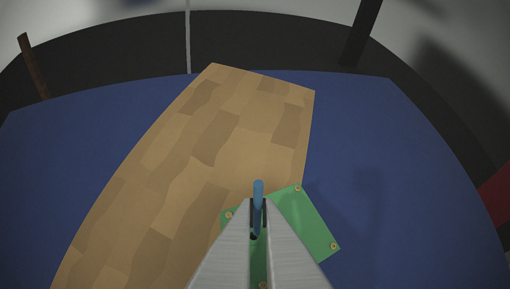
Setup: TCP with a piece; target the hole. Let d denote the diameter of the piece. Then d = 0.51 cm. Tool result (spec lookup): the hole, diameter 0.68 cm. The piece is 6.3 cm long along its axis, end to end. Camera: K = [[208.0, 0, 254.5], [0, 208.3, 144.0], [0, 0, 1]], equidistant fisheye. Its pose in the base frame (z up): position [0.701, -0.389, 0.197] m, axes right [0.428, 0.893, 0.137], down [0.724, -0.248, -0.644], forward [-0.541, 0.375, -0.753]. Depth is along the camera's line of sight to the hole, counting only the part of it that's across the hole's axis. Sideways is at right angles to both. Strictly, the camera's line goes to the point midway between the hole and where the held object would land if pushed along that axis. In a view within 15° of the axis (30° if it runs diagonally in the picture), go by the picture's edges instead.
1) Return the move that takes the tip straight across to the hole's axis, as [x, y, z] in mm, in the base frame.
[0.8, -2.7, 0.0]
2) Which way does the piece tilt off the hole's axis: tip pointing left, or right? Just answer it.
right
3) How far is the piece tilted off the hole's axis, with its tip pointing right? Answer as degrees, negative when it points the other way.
9.1
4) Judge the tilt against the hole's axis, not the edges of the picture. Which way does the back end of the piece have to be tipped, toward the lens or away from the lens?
Toward the lens
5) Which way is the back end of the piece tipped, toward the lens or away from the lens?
Away from the lens
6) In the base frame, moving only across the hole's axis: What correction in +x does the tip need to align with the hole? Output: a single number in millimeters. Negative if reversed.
0.8
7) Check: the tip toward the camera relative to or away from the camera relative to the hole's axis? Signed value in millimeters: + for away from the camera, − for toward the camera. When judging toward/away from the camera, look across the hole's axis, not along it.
2.7
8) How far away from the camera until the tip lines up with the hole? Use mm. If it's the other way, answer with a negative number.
-2.7
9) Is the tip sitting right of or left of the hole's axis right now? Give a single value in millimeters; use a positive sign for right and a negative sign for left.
1.0
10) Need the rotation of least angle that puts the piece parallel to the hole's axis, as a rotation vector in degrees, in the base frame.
[-4, 8, 0]
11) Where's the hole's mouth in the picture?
(253, 235)
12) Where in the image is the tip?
(256, 232)
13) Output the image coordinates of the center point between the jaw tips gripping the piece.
(257, 199)
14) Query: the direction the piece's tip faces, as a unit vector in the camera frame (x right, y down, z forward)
[-0.01, 0.72, 0.70]
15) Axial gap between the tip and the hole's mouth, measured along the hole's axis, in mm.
Unclear from this far: roughly 0 to 13 mm. A closer look would help.
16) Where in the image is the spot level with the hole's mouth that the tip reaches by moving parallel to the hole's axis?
(256, 233)
